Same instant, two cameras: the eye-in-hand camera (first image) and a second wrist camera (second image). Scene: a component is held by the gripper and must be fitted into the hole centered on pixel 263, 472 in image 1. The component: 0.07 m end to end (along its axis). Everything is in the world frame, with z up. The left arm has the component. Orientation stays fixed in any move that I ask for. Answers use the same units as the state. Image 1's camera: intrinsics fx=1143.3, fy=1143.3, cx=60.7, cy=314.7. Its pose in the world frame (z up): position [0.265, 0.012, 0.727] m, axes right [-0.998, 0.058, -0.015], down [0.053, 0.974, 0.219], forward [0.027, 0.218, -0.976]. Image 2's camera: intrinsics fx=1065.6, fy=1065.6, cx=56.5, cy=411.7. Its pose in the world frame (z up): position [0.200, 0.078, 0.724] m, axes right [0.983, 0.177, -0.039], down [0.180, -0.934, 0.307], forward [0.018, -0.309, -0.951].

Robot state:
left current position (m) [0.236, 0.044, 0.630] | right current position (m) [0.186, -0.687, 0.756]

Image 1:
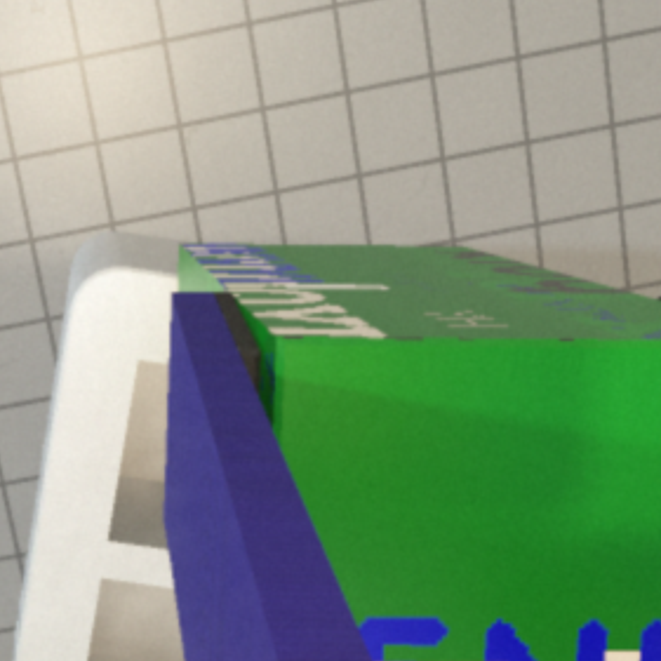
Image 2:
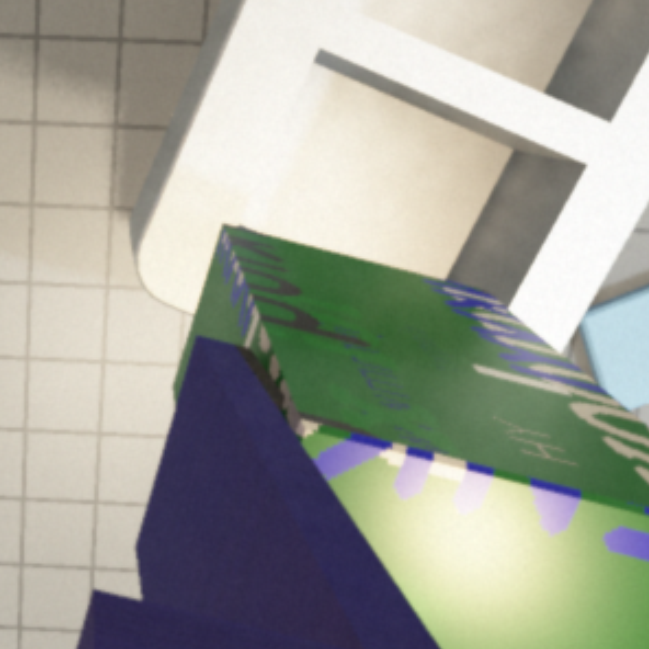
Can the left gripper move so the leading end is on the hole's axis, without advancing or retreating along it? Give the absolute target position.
[0.243, 0.063, 0.630]
